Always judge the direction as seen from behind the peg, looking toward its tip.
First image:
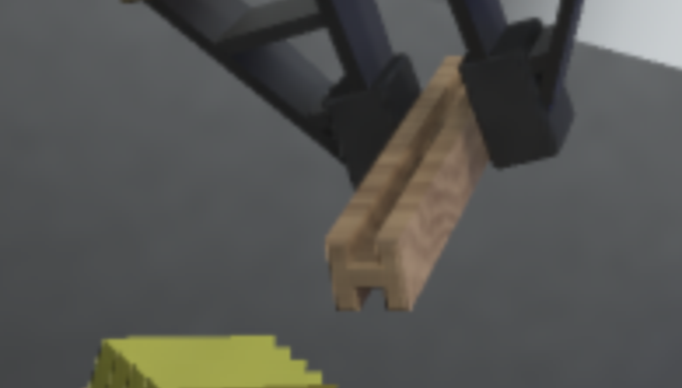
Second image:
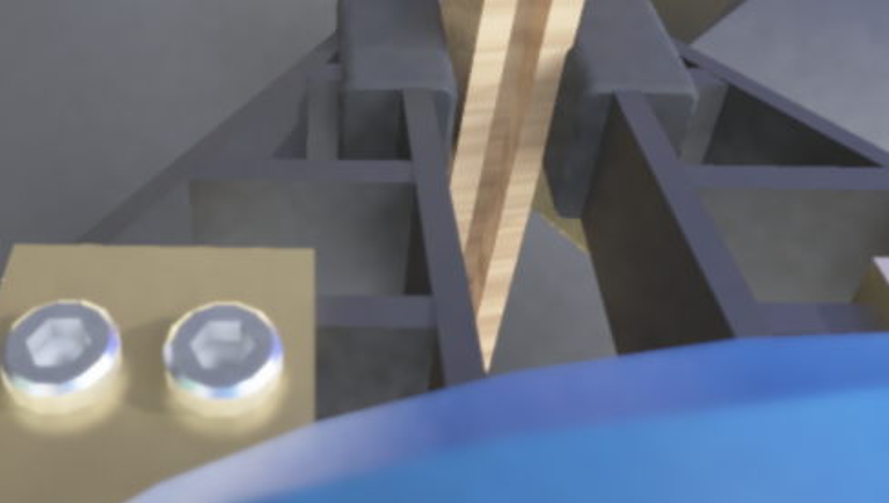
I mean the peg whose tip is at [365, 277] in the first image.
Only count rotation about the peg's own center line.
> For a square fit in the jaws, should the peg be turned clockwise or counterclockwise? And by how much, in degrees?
12° clockwise
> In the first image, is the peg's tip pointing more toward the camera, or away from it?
Toward
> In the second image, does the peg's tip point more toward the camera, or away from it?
Away
